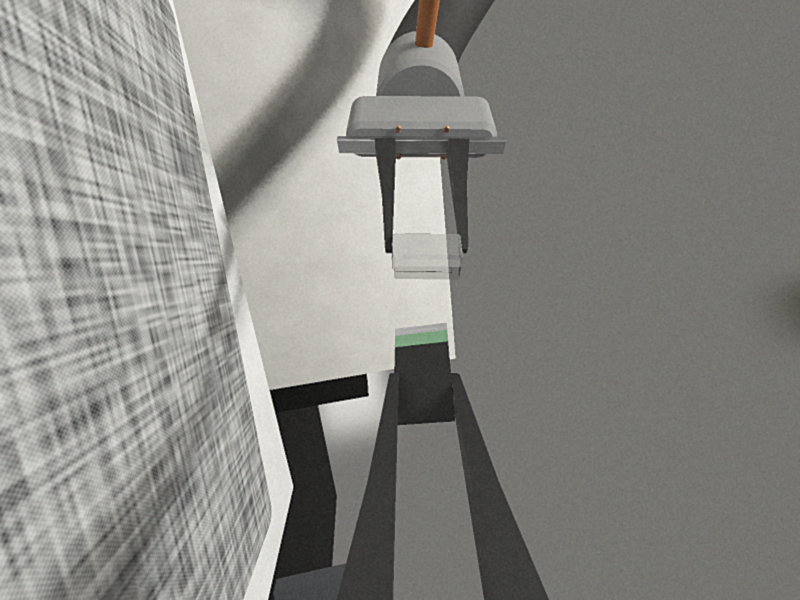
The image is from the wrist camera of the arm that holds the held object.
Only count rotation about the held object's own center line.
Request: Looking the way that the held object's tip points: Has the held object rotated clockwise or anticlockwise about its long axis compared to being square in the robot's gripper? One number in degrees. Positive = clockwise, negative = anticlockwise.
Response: -13.0
